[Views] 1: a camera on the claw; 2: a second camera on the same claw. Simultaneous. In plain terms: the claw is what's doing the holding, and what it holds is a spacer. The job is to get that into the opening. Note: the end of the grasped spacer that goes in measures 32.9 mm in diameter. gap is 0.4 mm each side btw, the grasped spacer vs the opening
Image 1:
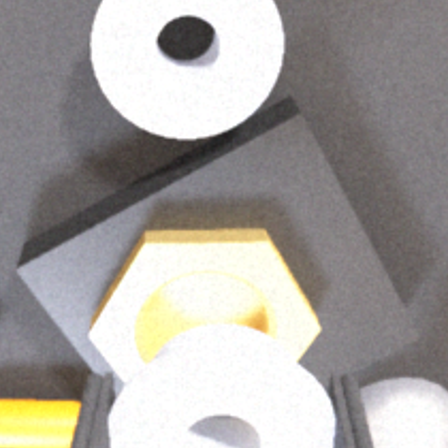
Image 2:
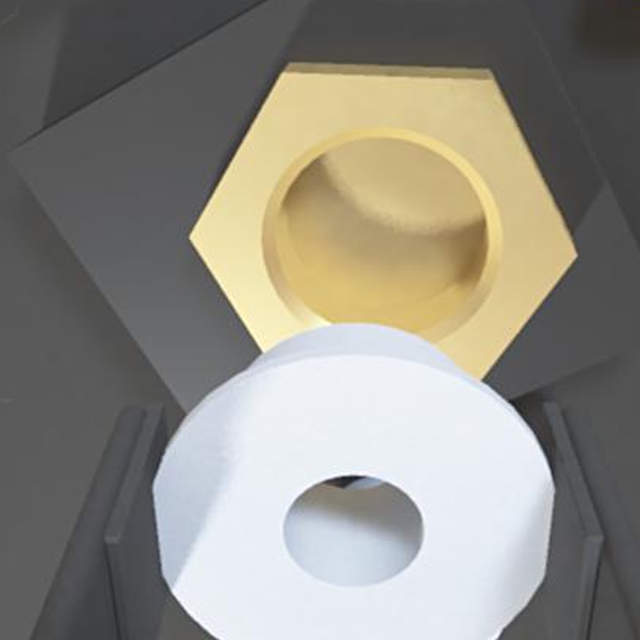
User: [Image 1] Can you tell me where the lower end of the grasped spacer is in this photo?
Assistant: (221, 390)

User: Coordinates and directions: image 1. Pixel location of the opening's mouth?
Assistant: (205, 333)

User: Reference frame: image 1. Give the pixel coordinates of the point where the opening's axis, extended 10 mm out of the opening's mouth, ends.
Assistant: (208, 355)

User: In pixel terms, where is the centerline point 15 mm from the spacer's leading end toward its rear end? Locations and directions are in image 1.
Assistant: (221, 434)

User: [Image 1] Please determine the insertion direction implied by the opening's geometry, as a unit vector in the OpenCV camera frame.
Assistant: [-0.09, -0.34, 0.94]

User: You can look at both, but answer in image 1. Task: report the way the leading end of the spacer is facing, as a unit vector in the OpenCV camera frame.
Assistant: [0.00, -0.31, 0.95]

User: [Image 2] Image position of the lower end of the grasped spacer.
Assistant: (353, 439)

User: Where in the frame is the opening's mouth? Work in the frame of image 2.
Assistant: (380, 246)

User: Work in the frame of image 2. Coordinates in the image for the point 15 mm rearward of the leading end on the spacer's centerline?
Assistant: (353, 513)

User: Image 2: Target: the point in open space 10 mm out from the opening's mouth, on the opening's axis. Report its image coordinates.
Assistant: (376, 270)

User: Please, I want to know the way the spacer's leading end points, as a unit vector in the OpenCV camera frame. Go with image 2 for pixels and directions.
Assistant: [0.00, -0.46, 0.89]

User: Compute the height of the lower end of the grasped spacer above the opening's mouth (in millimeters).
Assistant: 39.5 mm

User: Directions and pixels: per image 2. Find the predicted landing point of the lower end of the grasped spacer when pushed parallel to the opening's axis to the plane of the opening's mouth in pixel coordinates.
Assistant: (374, 309)

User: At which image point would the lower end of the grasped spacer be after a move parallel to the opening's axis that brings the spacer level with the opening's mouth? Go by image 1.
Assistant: (208, 297)

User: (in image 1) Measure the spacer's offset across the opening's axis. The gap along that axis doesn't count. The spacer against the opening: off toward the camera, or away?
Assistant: toward the camera

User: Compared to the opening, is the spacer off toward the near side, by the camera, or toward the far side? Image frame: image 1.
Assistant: Toward the near side, 10.8 mm.

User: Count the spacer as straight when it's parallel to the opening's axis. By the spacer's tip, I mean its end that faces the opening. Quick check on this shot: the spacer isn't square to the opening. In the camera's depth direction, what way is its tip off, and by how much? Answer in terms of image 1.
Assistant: Away from the camera, 2°

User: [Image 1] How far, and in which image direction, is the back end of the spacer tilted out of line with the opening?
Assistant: 5° to the left
